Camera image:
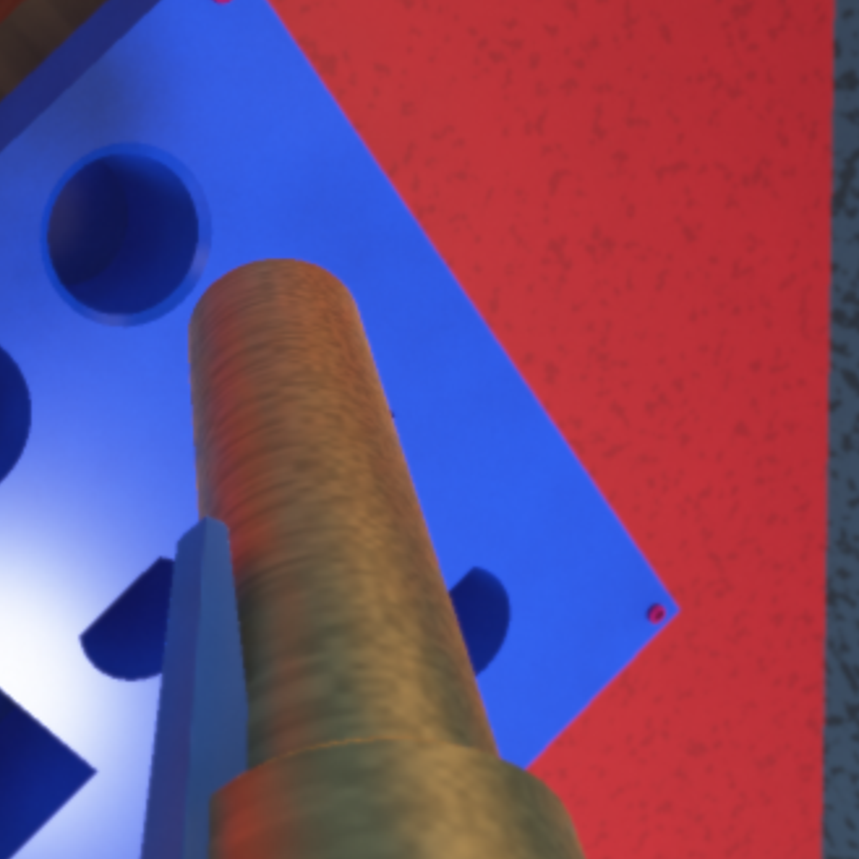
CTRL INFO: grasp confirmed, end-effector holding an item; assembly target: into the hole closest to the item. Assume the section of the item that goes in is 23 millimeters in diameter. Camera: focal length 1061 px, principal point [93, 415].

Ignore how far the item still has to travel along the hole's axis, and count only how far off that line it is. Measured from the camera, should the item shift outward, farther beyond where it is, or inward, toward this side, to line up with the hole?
Inward

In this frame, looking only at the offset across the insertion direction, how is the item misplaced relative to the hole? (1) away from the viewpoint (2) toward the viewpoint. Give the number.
1

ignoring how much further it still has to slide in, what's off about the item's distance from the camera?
it's too far

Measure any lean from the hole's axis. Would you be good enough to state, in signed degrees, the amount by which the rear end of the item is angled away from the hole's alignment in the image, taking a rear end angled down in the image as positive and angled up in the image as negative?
+26°

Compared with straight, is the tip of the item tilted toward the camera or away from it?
The tip is tilted 12° away from the camera.

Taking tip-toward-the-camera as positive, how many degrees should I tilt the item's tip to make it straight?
12 degrees

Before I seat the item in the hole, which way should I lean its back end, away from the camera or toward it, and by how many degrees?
Away from the camera, by 12 degrees.

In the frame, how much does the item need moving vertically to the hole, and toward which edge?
7 mm, toward the top edge
